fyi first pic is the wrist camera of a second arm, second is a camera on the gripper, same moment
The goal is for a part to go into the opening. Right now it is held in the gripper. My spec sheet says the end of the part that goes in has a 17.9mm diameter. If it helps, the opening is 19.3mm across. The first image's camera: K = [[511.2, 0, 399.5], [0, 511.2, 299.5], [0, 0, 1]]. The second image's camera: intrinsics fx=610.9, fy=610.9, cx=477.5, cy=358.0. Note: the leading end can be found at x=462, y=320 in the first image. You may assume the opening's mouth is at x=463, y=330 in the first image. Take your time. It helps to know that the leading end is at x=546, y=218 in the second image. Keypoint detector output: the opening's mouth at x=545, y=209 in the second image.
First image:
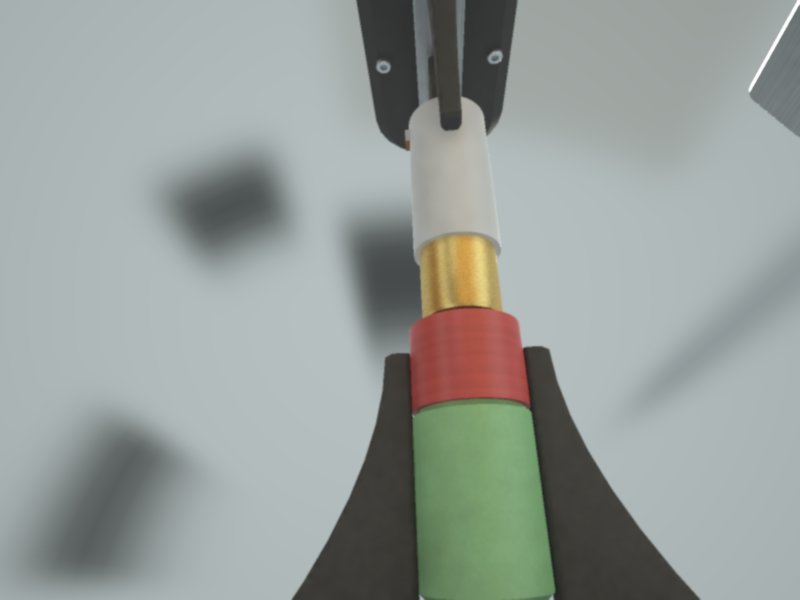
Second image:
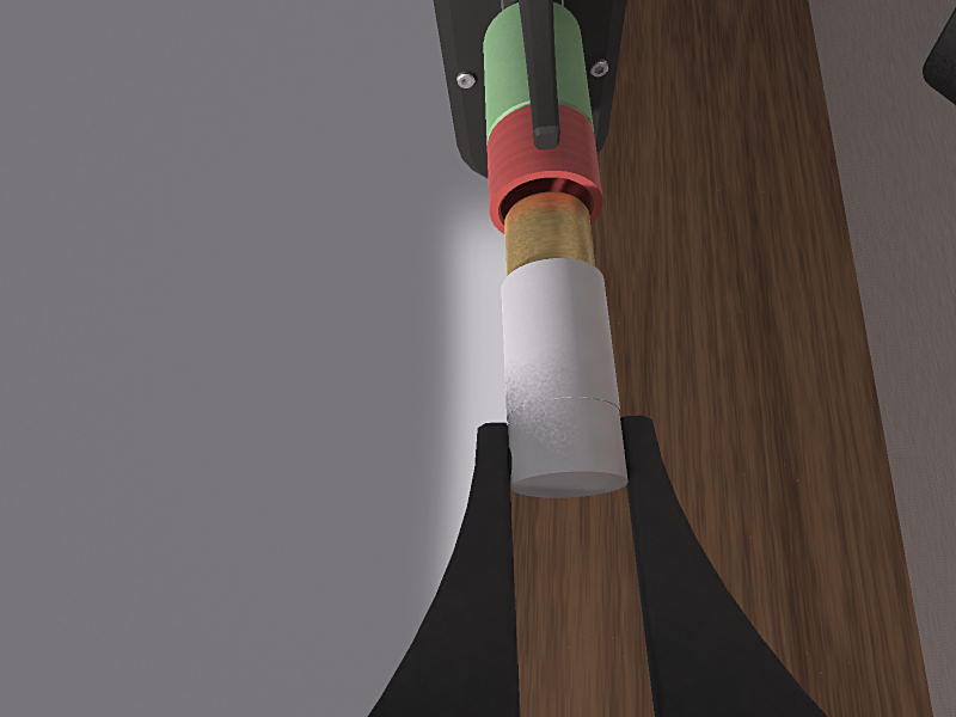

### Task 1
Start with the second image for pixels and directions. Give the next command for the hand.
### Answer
It's lined up and straight, so slide it straight in.
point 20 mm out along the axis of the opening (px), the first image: x=457, y=251
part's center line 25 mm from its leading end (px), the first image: x=454, y=225
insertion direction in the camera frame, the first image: [0.03, 0.91, -0.41]
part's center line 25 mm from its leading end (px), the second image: x=555, y=322
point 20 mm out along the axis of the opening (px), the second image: x=552, y=290
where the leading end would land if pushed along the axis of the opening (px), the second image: x=545, y=209
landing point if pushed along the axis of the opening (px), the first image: x=463, y=330
